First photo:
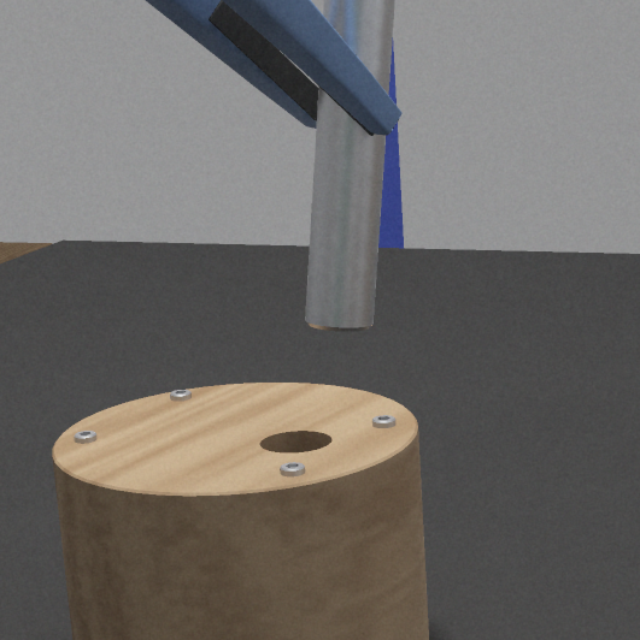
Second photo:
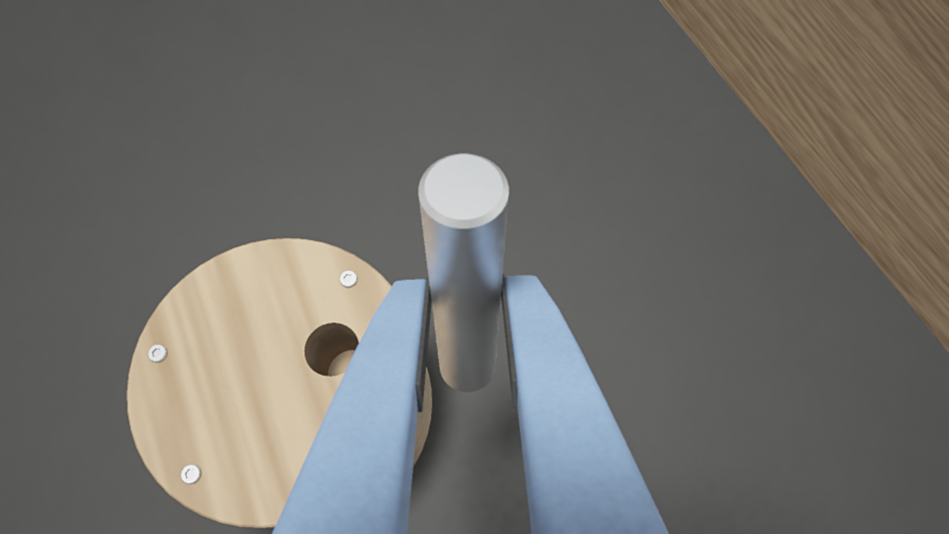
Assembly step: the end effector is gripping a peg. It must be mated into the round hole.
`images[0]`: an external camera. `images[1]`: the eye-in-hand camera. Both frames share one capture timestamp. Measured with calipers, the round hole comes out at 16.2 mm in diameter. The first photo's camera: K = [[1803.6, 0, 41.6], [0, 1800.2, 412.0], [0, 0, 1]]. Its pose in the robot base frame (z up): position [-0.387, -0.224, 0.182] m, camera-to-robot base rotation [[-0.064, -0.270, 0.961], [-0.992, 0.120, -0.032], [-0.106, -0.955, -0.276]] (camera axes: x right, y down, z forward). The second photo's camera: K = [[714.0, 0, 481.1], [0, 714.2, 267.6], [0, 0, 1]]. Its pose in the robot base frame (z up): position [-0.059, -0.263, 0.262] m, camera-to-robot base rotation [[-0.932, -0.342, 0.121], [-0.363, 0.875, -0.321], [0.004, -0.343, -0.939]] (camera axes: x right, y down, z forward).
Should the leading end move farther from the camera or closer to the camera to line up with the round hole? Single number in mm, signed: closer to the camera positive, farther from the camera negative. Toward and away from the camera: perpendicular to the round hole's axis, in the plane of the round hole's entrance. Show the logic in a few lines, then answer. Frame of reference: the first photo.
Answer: The first photo: leading end at [338, 326], round hole at [295, 441]
The second photo: leading end at [467, 366], round hole at [331, 349]
Let g be the gap along the axis, d the offset away from the first photo's camera, and s the offset to the right in the first photo
s ≈ 10.6 mm
In the first photo it looks 22.2 mm out along the axis: 0.95 g + 0.3 d = 22.2
In the second photo it looks -23.5 mm out along the axis: 0.31 g + 0.91 d + 0.27 s = -23.5
Solving: g = 36.4 mm, d = -41.4 mm
So: -41.4
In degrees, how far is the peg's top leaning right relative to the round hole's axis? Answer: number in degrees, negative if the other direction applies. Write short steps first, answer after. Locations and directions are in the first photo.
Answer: Leading end at [338, 326]
50 mm back along its center line: [354, 69]
If it were straight, that would be at [322, 72]
The difference has a component of 32.8 px right
At about 5.32 px/mm, that's 32.8 / 5.32 = 6.2 mm
Its top leans asin(6.2 / 50) = 7° that way, so its leading end points left
So: 7
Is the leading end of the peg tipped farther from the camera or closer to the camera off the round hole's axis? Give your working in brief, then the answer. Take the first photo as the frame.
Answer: If it were straight, the peg would be seen about 76° from end-on
It's seen about 80° from end-on
Its top leans 80 - 76 = 4° farther from the camera, so its leading end points closer to the camera
So: closer
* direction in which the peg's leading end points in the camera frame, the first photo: [-0.03, 0.97, 0.22]
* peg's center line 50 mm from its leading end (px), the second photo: [465, 267]
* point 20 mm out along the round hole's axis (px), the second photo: [317, 331]
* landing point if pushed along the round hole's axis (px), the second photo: [469, 393]
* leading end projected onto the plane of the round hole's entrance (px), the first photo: [349, 499]
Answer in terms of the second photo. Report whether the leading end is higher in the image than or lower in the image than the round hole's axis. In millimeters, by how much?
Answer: lower, 13.0 mm
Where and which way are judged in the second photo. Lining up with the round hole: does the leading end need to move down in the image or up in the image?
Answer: up
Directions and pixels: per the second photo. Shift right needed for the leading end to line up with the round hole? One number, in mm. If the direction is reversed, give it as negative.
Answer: -40.5
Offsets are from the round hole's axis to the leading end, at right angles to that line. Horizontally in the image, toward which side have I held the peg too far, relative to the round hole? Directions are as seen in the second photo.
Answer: The right.
